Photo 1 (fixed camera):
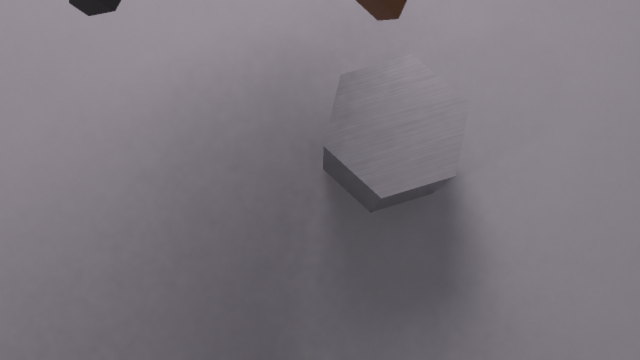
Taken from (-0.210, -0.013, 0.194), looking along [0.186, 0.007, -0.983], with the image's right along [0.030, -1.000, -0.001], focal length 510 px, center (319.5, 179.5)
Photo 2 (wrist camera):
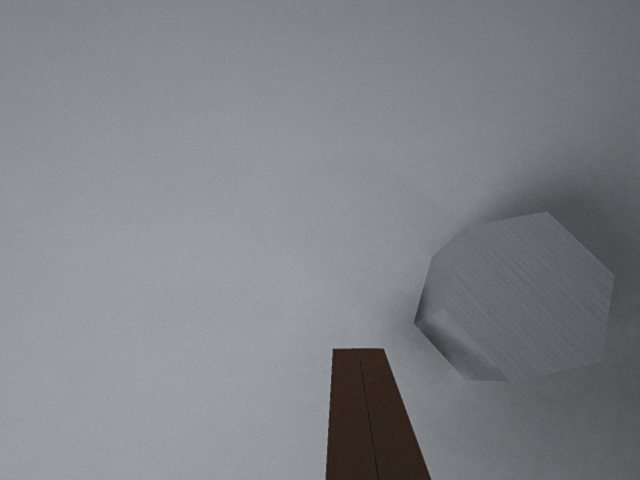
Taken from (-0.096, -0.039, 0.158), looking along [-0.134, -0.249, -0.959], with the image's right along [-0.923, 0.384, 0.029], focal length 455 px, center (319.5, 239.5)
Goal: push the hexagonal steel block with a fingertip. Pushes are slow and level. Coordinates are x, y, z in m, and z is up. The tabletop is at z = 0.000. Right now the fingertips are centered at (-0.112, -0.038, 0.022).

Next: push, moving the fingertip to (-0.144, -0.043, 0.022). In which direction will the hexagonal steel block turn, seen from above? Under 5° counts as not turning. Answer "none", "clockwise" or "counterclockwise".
clockwise

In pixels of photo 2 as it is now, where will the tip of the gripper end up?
(449, 299)

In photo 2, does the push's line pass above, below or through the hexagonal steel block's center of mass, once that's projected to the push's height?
Above it

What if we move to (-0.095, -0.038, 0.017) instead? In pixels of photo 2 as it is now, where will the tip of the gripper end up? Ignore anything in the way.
(305, 380)

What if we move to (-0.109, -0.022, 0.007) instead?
(365, 411)

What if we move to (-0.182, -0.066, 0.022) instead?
(520, 190)
